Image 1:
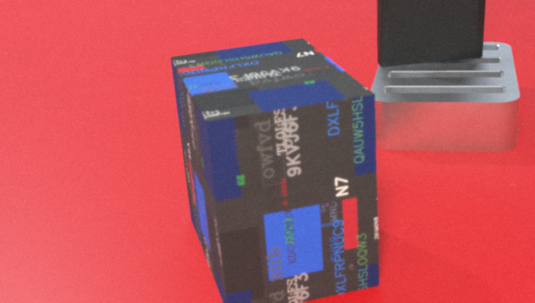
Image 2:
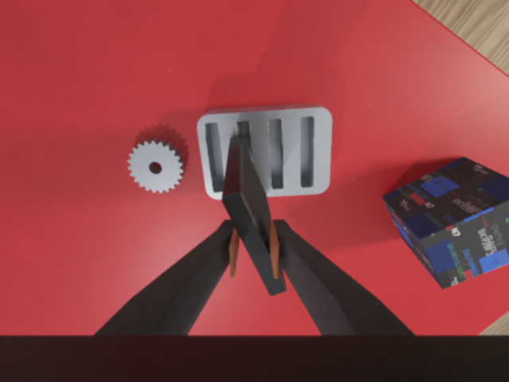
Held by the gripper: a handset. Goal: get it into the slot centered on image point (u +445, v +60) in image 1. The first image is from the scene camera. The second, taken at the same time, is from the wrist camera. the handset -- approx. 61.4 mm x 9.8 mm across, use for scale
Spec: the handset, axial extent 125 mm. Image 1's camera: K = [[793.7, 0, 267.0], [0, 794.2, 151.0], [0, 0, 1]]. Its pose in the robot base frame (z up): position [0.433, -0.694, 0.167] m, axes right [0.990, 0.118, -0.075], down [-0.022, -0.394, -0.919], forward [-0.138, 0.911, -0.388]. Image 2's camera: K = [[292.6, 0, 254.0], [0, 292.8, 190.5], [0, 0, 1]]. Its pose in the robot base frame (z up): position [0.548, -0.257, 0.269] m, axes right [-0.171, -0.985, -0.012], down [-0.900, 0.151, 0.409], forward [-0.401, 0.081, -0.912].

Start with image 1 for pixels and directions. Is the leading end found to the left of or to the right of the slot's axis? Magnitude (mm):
9.3 mm left
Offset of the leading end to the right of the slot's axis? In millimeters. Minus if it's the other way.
-9.3
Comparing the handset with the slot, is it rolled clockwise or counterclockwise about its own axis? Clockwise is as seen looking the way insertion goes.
counterclockwise
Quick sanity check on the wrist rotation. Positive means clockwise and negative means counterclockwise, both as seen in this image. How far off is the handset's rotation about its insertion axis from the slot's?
-19°
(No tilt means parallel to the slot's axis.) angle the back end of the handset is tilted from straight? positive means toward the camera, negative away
+4°
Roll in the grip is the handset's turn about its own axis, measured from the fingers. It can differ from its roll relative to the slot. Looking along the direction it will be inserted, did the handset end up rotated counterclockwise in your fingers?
Yes
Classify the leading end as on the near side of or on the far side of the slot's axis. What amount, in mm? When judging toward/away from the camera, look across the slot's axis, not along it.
2.0 mm to the near side
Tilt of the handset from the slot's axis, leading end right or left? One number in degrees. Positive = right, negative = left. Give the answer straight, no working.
-1
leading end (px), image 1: (429, 59)
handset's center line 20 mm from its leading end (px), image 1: (430, 27)
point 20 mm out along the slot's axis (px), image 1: (446, 27)
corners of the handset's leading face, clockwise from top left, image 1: (377, 62), (476, 52), (482, 57), (381, 67)
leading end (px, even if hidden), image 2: (249, 167)
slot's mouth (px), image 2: (245, 157)
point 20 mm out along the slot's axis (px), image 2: (244, 165)
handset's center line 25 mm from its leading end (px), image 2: (249, 177)
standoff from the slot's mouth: 1.1 mm
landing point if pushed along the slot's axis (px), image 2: (249, 167)
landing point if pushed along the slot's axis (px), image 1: (429, 61)
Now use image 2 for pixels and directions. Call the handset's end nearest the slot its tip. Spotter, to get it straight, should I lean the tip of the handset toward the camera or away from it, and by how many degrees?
Toward the camera, 2°
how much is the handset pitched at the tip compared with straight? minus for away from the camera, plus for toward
-2°
